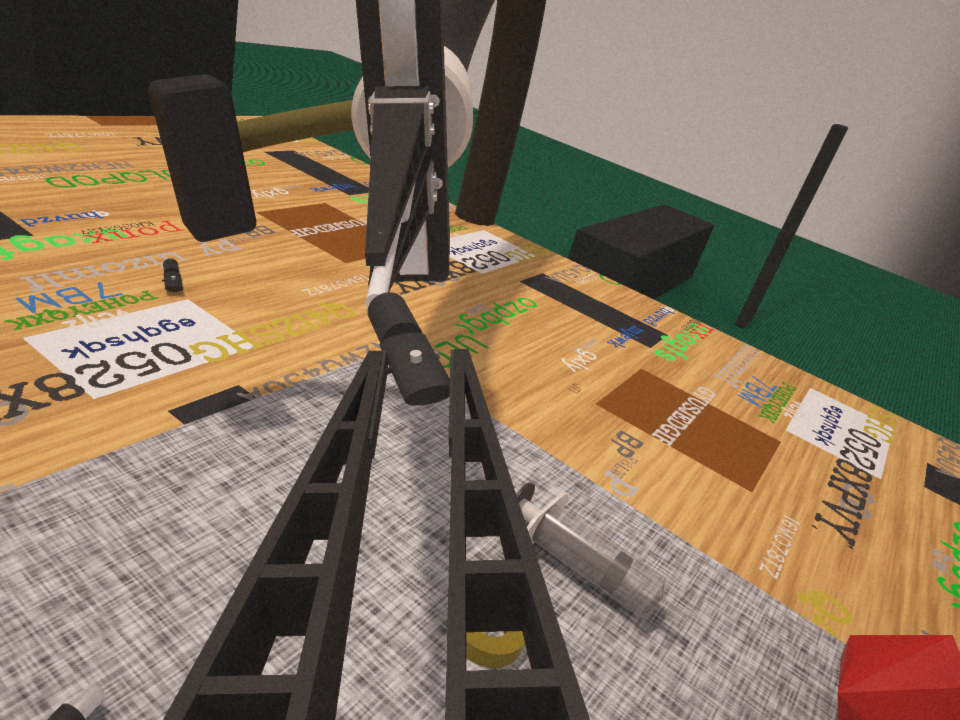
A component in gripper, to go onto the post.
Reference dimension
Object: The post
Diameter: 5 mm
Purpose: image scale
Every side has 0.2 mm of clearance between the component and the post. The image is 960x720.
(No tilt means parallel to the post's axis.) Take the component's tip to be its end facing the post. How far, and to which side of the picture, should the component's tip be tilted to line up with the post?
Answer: 19° to the right
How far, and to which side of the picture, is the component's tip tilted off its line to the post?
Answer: 19° to the left
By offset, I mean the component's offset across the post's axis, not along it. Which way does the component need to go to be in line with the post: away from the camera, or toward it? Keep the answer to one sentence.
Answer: It needs to go away from the camera.
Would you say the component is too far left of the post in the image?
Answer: No
